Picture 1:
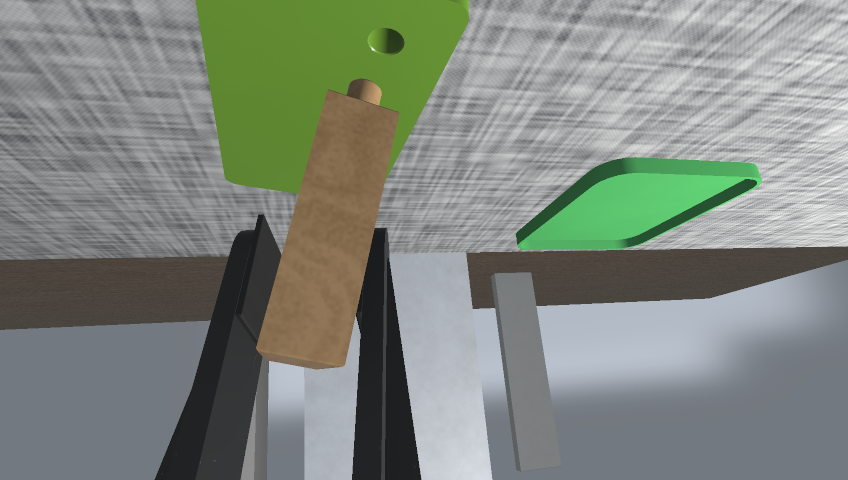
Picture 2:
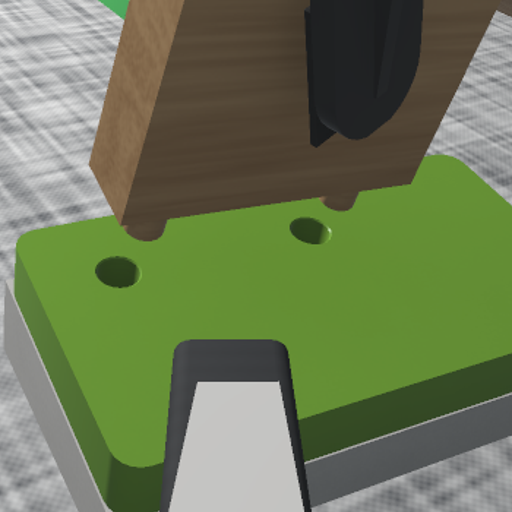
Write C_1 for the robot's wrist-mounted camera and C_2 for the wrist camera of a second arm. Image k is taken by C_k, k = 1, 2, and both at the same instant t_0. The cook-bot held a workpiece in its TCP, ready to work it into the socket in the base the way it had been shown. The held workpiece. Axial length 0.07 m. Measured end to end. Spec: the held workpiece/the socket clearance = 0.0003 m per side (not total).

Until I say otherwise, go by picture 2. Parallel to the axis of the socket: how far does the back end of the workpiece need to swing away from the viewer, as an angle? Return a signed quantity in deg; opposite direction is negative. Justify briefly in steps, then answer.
Leading end at x=243, y=213
30 mm back along its center line: x=285, y=102
If it were straight, that would be at x=266, y=91
The difference has a component of 5.1 px toward the viewer
At about 2.54 px/mm, that's 5.1 / 2.54 = 2.0 mm
Its back end leans asin(2.0 / 30) = 4° that way, so its leading end points away from the viewer
So: +4

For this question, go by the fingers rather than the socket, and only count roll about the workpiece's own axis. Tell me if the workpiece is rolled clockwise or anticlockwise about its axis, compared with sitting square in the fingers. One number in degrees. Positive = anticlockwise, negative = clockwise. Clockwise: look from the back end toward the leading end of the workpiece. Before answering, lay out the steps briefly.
Across its leading end, its midline runs from x=123, y=230 to x=349, y=197
Square in the fingers, that would run from x=143, y=258 to x=327, y=174
So it's rolled about 16° clockwise
So: -16

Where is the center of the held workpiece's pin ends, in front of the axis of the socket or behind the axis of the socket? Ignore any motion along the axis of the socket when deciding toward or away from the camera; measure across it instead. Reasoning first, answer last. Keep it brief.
Picture 2: leading end at x=243, y=213, socket at x=219, y=250
Picture 1: leading end at x=352, y=131, socket at x=368, y=95
Let g be the gap along the axis, d the offset away from picture 2's camera, and s the offset to the right in picture 2
s ≈ 3.8 mm
In picture 2 it looks 8.5 mm out along the axis: 0.78 g + 0.63 d - 0.01 s = 8.5
In picture 1 it looks -4.0 mm across the axis (right is positive): 0.74 d - 0.67 s = -4.0
Solving: g = 12.5 mm, d = -2.0 mm
So: In front

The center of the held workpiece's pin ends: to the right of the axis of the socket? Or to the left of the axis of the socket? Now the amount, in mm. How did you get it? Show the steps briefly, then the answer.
Leading end at x=243, y=213, socket at x=219, y=250
Gap along the axis ≈ 12.5 mm
Pushed straight in, it lands at x=235, y=258
Its miss has a component of 17.5 px to the right
Scale that way ≈ 4.58 px/mm
Offset = 17.5 / 4.58 = 3.8 mm
So: 3.8 mm right

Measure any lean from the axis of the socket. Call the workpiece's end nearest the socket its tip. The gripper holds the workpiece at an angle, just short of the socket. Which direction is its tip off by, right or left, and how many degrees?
Left, 8 degrees

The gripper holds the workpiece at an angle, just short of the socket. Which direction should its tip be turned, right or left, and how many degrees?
Right, 8 degrees
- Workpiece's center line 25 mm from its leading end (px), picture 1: x=333, y=206
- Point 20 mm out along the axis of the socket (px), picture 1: x=364, y=151
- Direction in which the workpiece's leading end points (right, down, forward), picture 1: [0.17, -0.94, 0.31]
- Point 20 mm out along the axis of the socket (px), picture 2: x=232, y=176
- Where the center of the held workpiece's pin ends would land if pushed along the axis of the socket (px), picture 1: x=355, y=97
